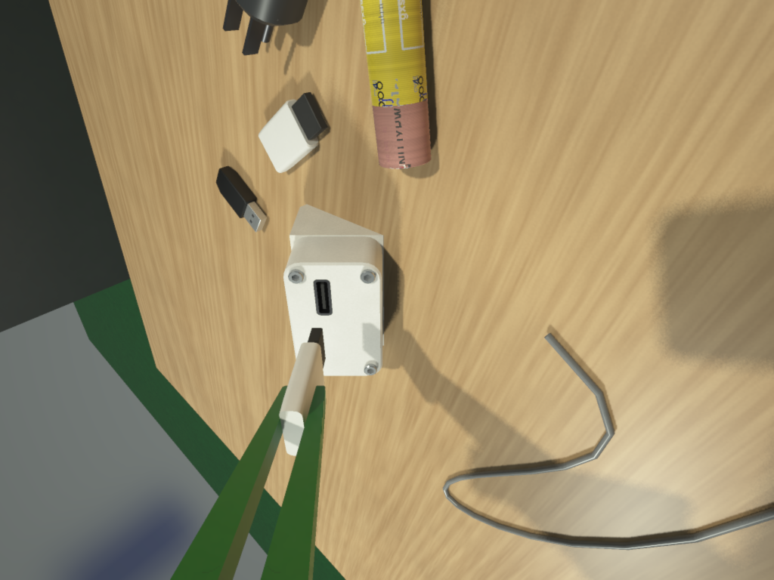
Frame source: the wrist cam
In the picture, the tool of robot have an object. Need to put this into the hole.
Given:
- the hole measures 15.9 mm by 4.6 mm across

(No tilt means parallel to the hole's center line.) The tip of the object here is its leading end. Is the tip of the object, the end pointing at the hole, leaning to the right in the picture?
Yes
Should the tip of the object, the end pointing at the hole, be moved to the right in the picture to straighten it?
No
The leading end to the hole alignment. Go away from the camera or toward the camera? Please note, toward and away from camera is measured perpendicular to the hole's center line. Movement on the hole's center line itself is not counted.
Toward
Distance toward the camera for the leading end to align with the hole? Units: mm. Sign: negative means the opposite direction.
+3.2
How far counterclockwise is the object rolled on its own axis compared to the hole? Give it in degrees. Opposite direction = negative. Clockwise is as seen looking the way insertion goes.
0
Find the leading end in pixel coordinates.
(318, 343)
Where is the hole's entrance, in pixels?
(323, 297)
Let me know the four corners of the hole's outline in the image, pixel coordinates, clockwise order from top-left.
(315, 281), (327, 281), (330, 313), (319, 313)
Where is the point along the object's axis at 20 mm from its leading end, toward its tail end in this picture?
(308, 382)
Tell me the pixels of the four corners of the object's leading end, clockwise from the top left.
(311, 327), (322, 327), (325, 358), (315, 358)
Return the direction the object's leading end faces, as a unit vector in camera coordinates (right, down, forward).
[0.06, -0.57, 0.82]
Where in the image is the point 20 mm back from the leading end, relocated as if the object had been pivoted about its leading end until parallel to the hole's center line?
(311, 382)
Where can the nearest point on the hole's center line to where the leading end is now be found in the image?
(315, 336)
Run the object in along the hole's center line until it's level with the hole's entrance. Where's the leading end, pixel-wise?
(326, 304)
